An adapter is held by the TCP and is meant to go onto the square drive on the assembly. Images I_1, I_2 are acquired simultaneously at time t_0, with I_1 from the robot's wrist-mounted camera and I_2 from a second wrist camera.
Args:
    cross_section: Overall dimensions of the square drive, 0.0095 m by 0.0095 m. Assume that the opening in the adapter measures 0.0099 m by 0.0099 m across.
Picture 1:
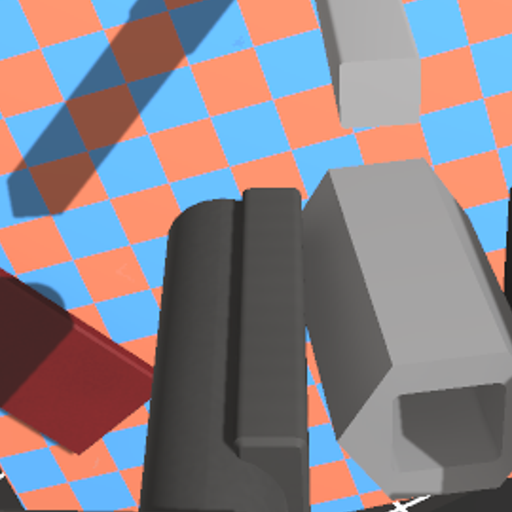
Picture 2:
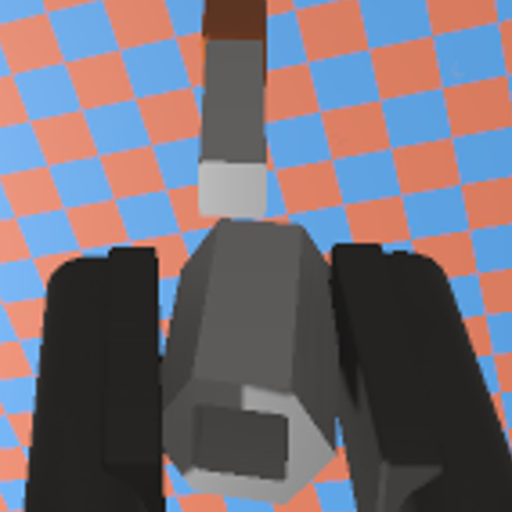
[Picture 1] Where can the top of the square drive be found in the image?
[380, 93]
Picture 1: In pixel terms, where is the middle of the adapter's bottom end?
[375, 225]
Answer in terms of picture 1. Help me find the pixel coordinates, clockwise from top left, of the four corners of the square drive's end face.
[339, 62], [421, 57], [420, 123], [340, 129]
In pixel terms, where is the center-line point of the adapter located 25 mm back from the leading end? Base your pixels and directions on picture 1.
[439, 405]
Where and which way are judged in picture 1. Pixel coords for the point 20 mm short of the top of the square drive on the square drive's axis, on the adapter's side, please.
[407, 200]
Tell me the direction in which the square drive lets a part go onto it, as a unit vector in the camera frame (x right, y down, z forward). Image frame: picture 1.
[0.02, -0.51, 0.86]
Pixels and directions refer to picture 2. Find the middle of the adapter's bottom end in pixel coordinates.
[259, 274]
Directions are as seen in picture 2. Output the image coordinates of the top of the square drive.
[232, 190]
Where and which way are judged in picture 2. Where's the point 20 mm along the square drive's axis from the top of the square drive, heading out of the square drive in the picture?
[231, 281]
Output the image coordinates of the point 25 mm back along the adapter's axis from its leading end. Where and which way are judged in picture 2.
[242, 423]
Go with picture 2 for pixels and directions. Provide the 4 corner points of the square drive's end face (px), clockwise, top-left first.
[198, 162], [267, 163], [265, 217], [199, 216]
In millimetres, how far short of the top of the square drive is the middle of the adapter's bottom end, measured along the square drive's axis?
21.1 mm
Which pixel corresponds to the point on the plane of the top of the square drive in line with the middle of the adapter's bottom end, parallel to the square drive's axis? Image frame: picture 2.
[257, 178]
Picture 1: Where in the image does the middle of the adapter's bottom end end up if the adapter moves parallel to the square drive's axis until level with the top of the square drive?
[350, 111]
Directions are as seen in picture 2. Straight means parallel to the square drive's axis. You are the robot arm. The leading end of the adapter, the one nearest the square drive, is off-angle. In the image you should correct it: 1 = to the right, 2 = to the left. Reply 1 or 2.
2
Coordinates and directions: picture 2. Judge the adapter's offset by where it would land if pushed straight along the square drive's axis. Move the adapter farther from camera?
Yes
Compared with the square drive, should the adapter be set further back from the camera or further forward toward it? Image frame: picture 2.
Further back
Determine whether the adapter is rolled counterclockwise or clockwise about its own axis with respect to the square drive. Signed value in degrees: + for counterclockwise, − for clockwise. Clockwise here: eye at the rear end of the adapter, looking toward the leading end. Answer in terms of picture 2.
0
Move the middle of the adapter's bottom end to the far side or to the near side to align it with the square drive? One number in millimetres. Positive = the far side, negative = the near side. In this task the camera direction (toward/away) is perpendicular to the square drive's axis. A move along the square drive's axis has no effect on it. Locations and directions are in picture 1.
-1.5
